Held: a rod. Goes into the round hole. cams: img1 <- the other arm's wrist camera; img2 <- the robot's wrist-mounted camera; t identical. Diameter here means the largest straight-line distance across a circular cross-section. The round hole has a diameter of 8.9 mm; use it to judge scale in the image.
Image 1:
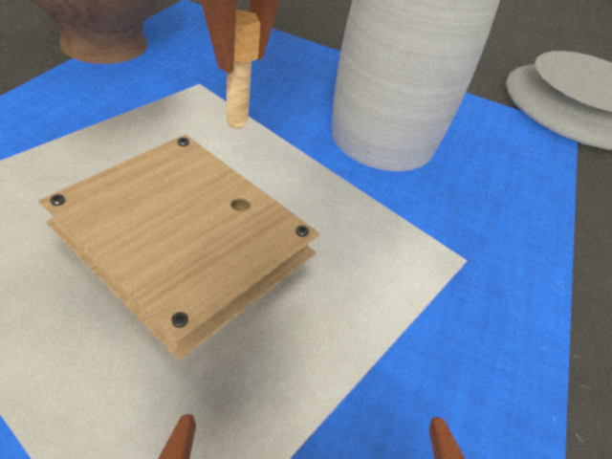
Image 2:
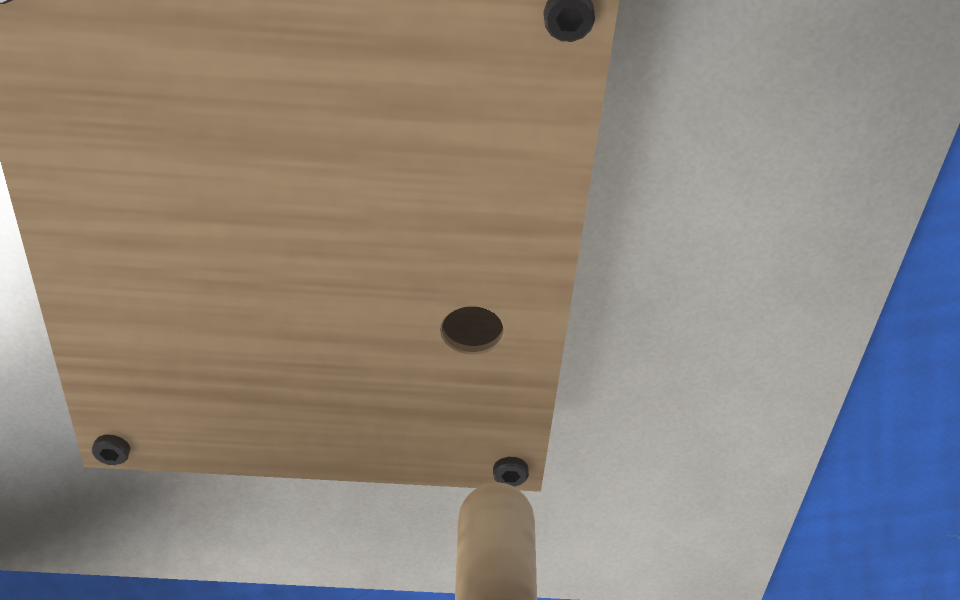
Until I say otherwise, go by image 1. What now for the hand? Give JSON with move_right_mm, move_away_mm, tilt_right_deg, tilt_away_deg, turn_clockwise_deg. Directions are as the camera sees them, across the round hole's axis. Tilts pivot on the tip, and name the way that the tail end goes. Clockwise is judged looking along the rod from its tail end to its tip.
{"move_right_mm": 2.9, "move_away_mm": -7.4, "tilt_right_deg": 0, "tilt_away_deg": 0, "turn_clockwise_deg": 0}
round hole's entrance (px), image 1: [240, 203]
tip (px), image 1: [236, 127]
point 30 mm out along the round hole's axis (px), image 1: [243, 149]
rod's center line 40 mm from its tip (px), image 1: [240, 29]
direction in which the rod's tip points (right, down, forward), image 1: [-0.13, 0.69, 0.71]
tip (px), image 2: [496, 491]
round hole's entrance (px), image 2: [472, 330]
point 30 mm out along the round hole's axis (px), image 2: [467, 494]
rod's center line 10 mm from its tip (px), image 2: [496, 564]
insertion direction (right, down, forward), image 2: [0.02, -0.65, 0.76]
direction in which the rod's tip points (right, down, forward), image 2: [0.02, -0.65, 0.76]
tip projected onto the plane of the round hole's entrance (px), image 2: [497, 293]
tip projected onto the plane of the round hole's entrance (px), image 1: [234, 192]
